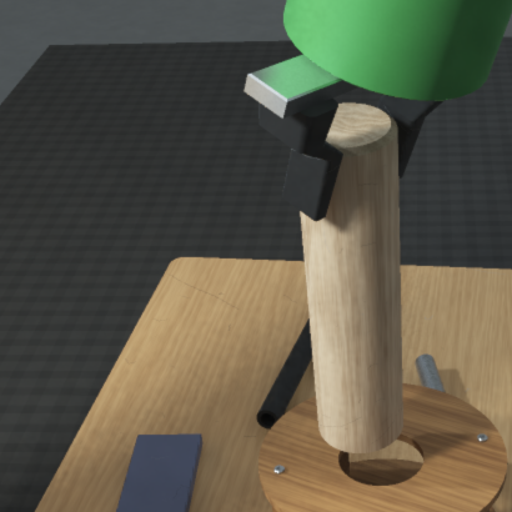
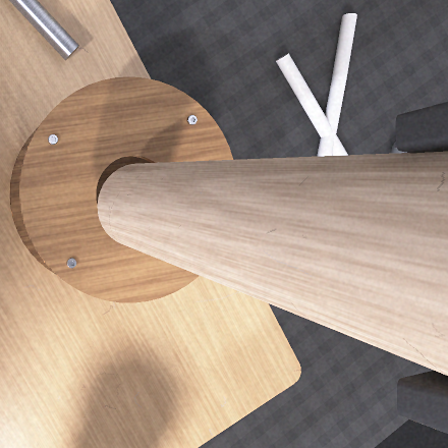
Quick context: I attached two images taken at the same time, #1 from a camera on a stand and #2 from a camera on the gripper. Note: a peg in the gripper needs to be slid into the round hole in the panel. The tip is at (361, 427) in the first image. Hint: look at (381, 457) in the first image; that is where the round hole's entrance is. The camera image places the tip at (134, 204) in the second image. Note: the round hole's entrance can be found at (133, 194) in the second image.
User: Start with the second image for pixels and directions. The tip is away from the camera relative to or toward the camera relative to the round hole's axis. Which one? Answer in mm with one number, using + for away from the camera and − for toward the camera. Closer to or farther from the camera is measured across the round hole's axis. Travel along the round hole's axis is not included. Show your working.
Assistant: The second image: tip at (134, 204), round hole at (133, 194)
The first image: tip at (361, 427), round hole at (381, 457)
Let g be the gap along the axis, d the offset away from the second image's camera, and s the offset downward in the second image
s ≈ 4.2 mm
In the second image it looks 0.0 mm out along the axis: 0.36 g + 0.93 d - 0.03 s = 0.0
In the first image it looks 11.6 mm out along the axis: 0.77 g - 0.35 d - 0.53 s = 11.6
Solving: g = 15.3 mm, d = -5.8 mm
Final answer: -5.8

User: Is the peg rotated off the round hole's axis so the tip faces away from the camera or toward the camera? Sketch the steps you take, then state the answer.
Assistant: Tip at (134, 204)
50 mm back along its center line: (211, 218)
If it were straight, that would be at (202, 202)
The difference has a component of 8.4 px away from the camera
At about 3.41 px/mm, that's 8.4 / 3.41 = 2.5 mm
Its rear end leans asin(2.5 / 50) = 3° that way, so its tip points toward the camera
Final answer: toward

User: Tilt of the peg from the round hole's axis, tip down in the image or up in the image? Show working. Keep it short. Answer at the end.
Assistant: Tip at (134, 204)
50 mm back along its center line: (211, 218)
If it were straight, that would be at (202, 202)
The difference has a component of 16.6 px down in the image
At about 3.62 px/mm, that's 16.6 / 3.62 = 4.6 mm
Its rear end leans asin(4.6 / 50) = 5° that way, so its tip points up in the image
Final answer: up
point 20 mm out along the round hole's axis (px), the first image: (380, 416)
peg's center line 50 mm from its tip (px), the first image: (355, 323)
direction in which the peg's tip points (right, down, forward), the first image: [0.05, 0.77, 0.63]
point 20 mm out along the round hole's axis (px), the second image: (153, 192)
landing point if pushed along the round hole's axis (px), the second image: (121, 205)
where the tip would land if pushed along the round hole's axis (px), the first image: (362, 458)
